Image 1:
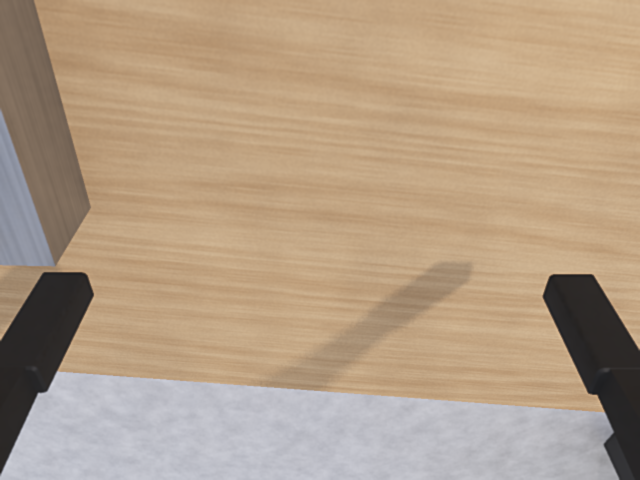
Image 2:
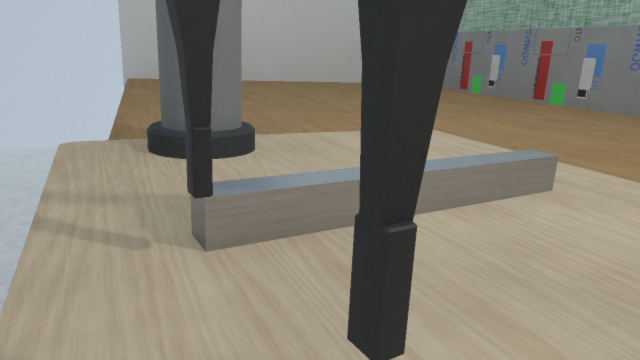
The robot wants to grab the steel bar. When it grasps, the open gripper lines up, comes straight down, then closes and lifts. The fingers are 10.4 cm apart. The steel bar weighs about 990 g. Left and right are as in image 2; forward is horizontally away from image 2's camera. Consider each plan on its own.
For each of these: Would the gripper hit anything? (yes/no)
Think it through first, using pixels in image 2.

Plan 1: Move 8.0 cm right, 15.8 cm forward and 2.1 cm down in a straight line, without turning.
Path of the gripper's tip: (258, 245) to (414, 181)
Height above the table: 2.7 cm to 0.7 cm
After 2.5 cm, a finger hits the steel bar at (248, 188).
Answer: yes

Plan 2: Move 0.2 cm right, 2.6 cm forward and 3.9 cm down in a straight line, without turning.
Path of the gripper's tip: (258, 245) to (272, 312)
Height above the table: 2.7 cm to -1.1 cm
After 0.4 cm, a finger hits the steel bar at (207, 196).
Answer: yes

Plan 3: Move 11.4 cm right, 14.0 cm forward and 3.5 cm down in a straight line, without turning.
Path of the gripper's tip: (258, 245) to (472, 214)
Height above the table: 2.7 cm to -0.8 cm
After 1.5 cm, a finger hits the steel bar at (232, 190).
Answer: yes
